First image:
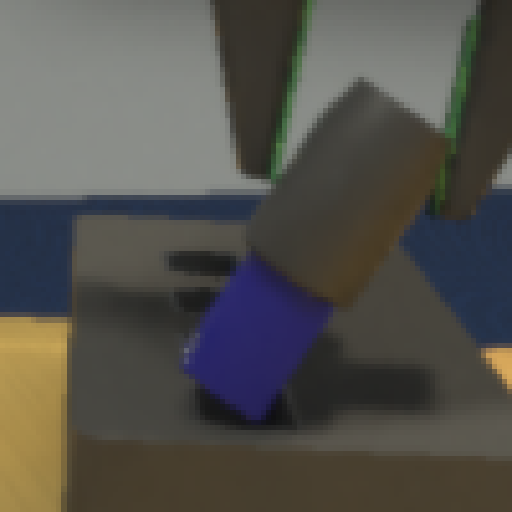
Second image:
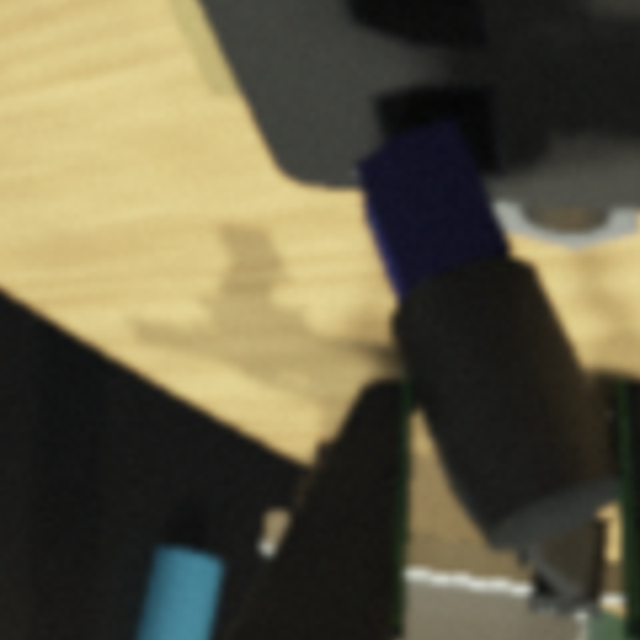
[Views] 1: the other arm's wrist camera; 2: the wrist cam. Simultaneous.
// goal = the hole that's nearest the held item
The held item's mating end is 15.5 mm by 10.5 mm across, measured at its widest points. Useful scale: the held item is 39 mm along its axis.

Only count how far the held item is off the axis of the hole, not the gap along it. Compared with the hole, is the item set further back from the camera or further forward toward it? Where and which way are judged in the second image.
Further back
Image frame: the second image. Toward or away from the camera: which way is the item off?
Away from the camera
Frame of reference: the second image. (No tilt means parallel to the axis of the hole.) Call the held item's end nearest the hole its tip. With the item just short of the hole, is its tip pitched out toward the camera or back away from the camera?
Back away from the camera
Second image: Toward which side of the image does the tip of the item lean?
Left
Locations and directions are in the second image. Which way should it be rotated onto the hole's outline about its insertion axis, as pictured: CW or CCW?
CCW
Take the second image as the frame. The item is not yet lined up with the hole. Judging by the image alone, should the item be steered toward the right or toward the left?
Toward the right
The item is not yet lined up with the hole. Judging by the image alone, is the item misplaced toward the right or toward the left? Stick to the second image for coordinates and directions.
Toward the left
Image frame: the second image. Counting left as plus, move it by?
-2.6 mm
